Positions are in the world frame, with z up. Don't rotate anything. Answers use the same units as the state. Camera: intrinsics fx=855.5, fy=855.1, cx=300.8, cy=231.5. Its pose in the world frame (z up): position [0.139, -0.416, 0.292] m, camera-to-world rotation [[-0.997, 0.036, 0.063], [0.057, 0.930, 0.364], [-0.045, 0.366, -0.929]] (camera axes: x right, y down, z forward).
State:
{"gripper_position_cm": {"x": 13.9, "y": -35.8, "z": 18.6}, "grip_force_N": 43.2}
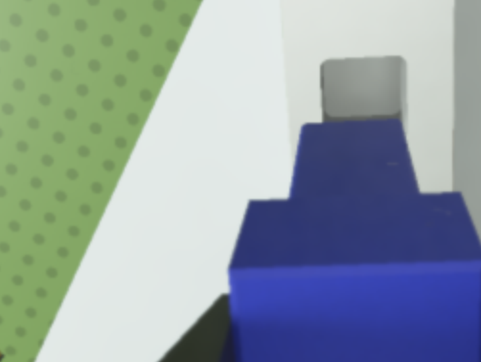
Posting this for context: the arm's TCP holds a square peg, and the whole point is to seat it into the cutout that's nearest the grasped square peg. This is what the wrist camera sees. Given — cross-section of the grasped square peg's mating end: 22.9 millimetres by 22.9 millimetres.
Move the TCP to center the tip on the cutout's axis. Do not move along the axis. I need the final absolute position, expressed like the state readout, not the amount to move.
{"x": 13.5, "y": -35.8, "z": 18.6}

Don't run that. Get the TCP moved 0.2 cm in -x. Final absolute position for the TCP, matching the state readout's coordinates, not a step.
{"x": 13.7, "y": -35.8, "z": 18.6}
